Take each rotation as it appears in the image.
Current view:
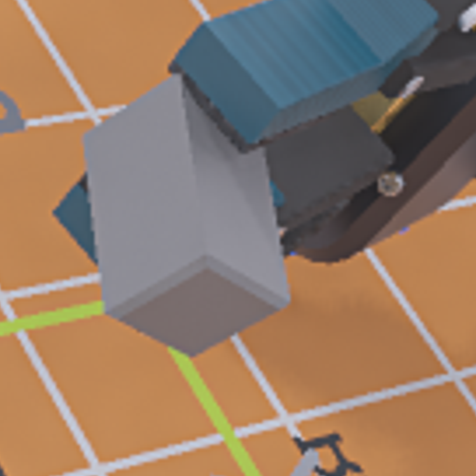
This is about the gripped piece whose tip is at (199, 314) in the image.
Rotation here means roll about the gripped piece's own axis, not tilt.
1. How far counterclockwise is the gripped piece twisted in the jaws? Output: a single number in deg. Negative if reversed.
-15
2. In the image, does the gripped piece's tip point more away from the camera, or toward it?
Toward
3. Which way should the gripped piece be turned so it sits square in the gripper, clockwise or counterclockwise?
Counterclockwise
